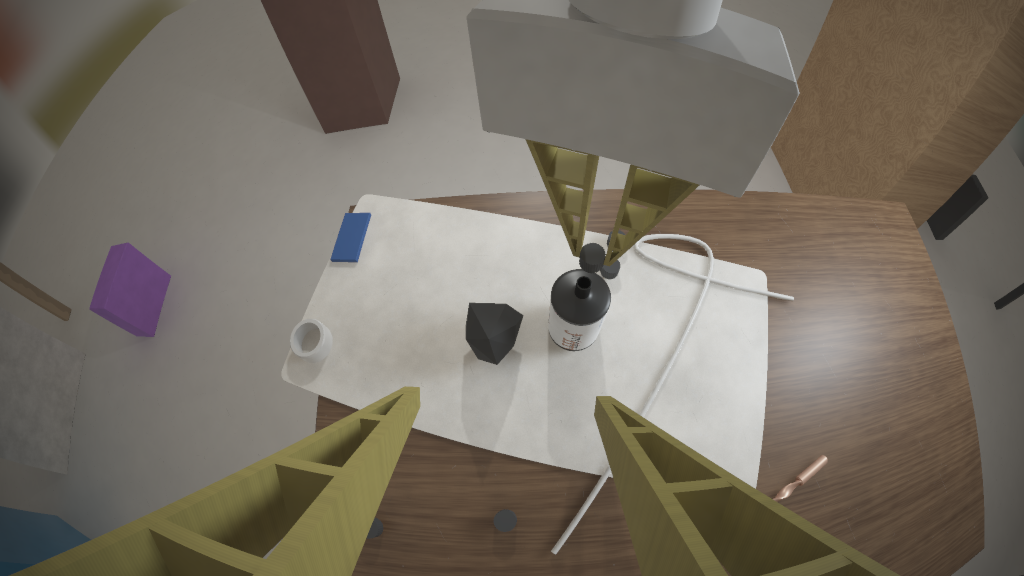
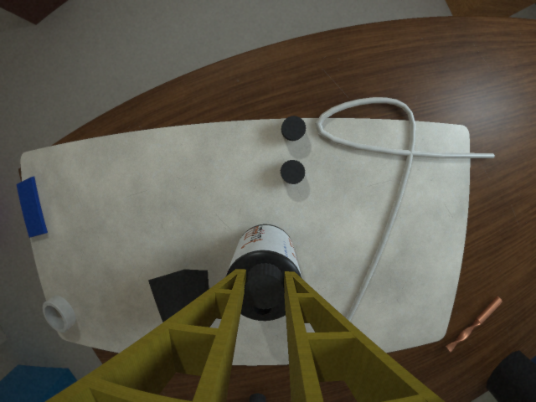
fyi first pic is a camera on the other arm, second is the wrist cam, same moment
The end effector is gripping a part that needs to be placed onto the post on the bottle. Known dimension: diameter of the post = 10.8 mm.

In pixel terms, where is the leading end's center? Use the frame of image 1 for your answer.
x=591, y=262
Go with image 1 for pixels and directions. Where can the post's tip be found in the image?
x=584, y=282
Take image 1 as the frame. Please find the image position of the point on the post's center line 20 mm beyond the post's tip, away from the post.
x=587, y=268
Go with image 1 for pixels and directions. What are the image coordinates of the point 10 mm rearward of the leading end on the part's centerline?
x=592, y=255
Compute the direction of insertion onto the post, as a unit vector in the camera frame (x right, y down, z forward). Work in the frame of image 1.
[0.05, 0.44, 0.90]
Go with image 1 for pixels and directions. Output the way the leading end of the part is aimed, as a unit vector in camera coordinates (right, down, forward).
[0.07, 0.43, 0.90]
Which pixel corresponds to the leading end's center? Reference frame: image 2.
x=265, y=279
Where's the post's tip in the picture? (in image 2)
x=262, y=307
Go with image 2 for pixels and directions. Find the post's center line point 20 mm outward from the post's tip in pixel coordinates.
x=261, y=330
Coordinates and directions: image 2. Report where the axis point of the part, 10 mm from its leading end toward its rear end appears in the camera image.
x=264, y=289
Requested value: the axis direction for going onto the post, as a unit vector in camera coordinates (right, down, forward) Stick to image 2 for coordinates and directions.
[0.01, -0.15, 0.99]
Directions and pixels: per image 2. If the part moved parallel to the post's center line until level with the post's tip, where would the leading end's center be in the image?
x=265, y=278
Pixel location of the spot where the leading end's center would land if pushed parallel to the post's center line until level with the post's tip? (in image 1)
x=591, y=263
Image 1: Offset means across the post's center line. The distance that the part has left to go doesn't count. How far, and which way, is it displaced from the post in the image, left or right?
1.6 mm right
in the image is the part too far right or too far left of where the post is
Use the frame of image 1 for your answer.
too far right
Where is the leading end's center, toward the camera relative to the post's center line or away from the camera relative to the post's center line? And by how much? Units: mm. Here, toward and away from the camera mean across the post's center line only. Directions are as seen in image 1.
16.1 mm away
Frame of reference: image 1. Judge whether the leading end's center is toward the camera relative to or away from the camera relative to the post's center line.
away
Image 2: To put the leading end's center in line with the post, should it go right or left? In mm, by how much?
0.6 mm left
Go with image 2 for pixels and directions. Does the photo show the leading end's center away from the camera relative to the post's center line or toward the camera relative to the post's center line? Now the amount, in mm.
16.2 mm toward
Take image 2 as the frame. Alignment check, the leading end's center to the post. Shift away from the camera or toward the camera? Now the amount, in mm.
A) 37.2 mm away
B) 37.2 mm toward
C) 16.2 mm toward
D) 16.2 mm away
D
